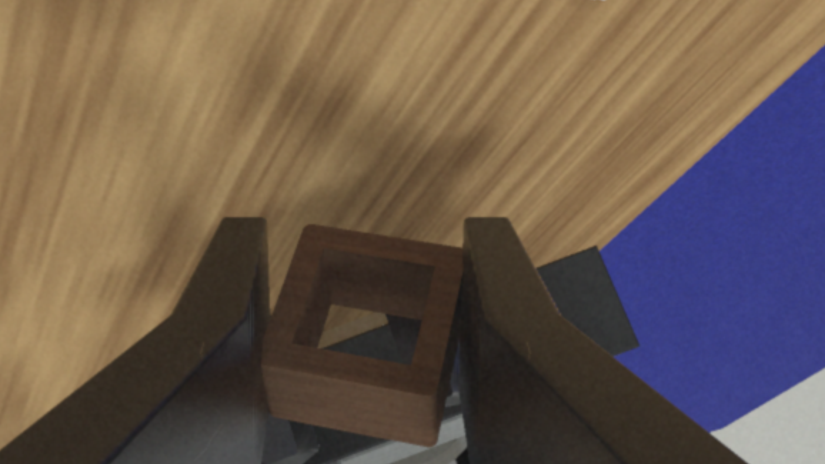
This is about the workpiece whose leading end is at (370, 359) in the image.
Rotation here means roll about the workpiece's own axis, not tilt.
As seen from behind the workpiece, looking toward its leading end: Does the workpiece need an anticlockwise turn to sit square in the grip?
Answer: Yes
